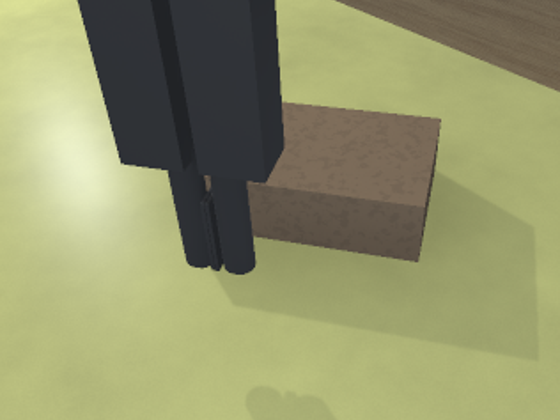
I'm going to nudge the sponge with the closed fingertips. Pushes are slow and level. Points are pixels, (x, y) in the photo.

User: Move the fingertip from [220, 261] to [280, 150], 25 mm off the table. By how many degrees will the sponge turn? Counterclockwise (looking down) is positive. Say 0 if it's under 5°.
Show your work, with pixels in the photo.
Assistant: In the photo, it goes mostly up.
The center of mass is at [315, 171]. Projected to the push's height, it's at [315, 153].
The push's line passes left of the center of mass.
Pushing up, left of the center of mass, turns it clockwise.
Answer: -15
